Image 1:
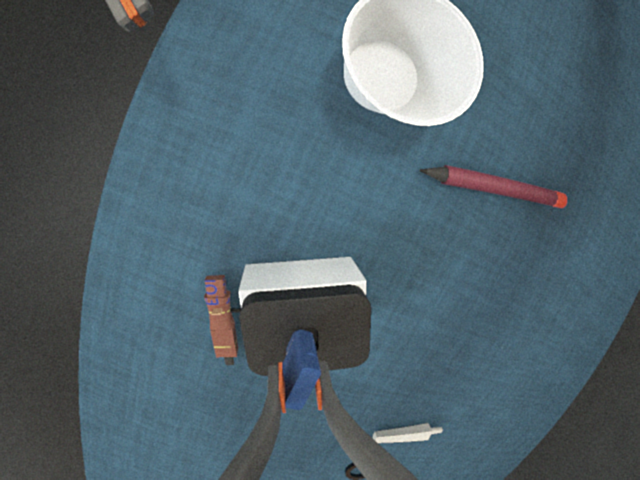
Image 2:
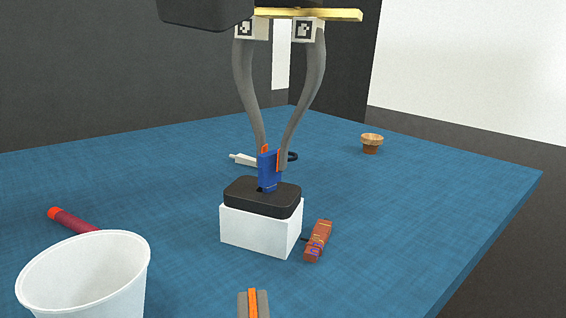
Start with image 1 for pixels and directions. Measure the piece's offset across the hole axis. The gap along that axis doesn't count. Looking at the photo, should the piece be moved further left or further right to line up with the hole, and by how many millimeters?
Further right, 7 mm
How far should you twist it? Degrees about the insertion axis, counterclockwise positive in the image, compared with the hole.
+25
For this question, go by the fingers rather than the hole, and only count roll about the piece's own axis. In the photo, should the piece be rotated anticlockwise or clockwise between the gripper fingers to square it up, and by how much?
It should be rotated 25° anticlockwise between the fingers.
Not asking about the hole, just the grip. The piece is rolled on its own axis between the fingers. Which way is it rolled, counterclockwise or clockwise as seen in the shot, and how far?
Clockwise, 25°
